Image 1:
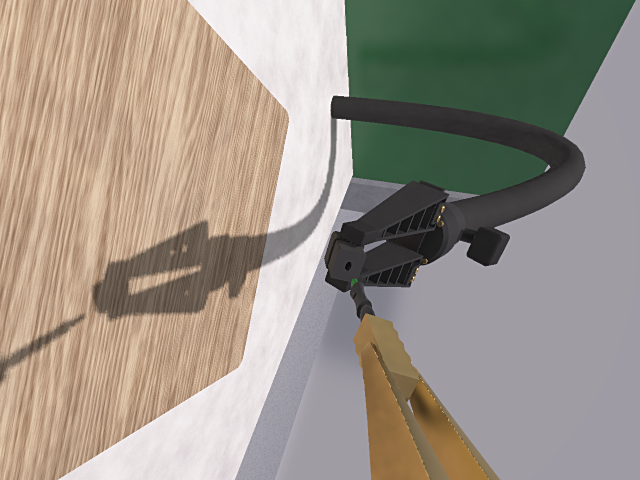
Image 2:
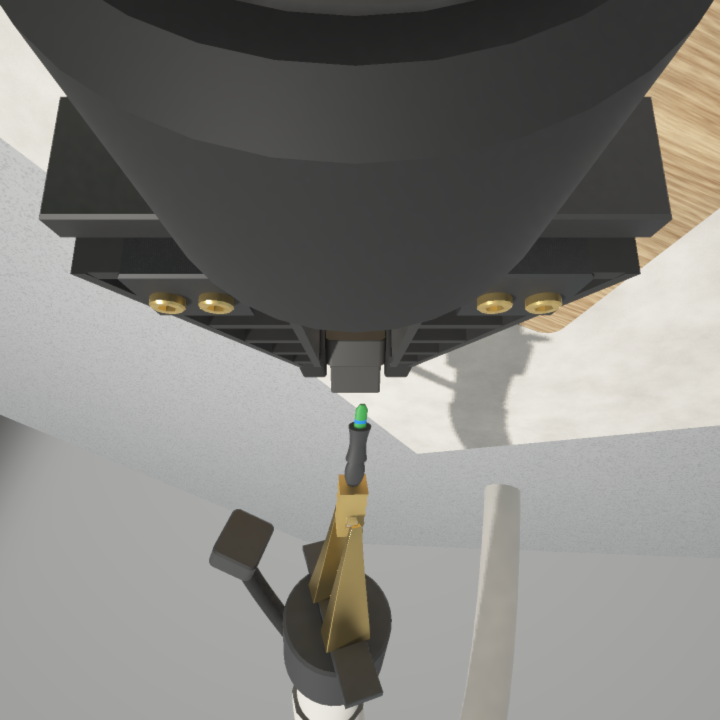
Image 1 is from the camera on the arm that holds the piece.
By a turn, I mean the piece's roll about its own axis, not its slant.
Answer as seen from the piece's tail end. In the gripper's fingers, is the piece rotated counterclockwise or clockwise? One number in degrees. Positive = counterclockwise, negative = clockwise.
13
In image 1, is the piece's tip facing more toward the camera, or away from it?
away
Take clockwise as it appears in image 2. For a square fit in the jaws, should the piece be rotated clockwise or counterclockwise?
counterclockwise
